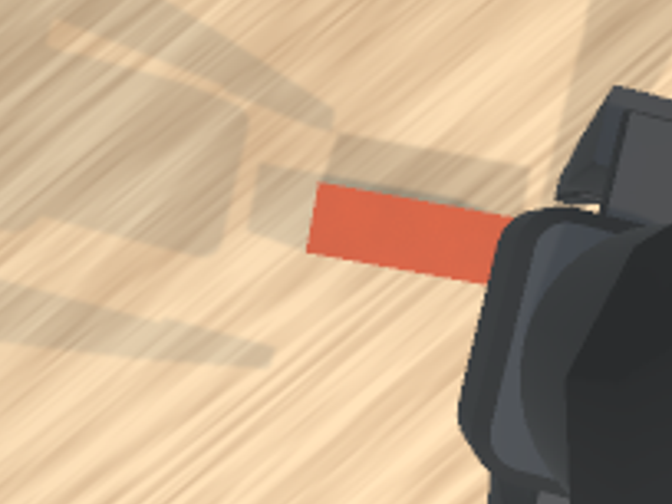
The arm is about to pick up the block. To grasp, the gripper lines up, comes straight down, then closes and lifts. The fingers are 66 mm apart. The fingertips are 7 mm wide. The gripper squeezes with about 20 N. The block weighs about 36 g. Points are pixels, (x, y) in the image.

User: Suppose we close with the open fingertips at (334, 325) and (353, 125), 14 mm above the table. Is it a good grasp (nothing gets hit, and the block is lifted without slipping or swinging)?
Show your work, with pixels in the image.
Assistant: Way in: clear.
The fingers overlap it by 12 mm from their tips.
Width at the pads: 22 mm
Once gripped, the pads press on it head-on.
Weight: about 36 g
Center of mass: (410, 235), 22 mm horizontally from the middle of where it's gripped
The pads can hold that.
Answer: Yes
